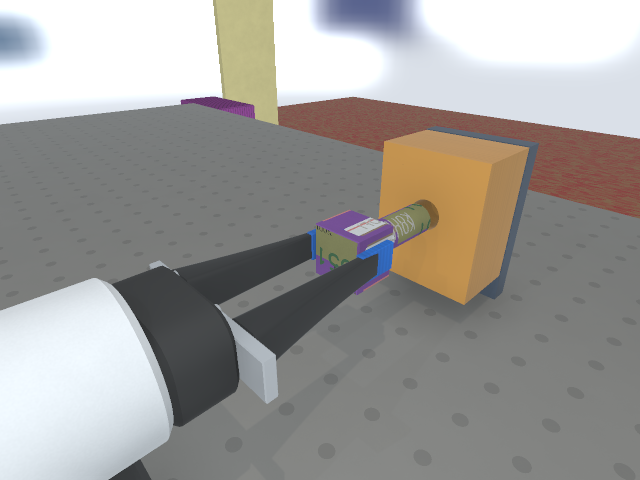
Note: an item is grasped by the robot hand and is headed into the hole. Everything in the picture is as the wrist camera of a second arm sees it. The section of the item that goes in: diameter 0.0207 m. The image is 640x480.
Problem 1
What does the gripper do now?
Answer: It's lined up and straight, so push it straight in.
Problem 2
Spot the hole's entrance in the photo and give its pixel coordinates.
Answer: [424, 214]
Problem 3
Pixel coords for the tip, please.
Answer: [418, 217]
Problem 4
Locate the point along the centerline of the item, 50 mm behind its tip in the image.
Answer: [371, 241]
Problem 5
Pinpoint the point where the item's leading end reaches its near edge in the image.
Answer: [427, 213]
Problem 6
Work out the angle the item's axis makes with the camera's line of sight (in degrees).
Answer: 38°
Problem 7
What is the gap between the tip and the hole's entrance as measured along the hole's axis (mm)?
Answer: 8 mm
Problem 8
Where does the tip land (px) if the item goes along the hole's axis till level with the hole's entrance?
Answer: [425, 214]
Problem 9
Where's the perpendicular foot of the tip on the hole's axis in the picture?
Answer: [418, 218]
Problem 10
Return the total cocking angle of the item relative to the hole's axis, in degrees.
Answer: 0°
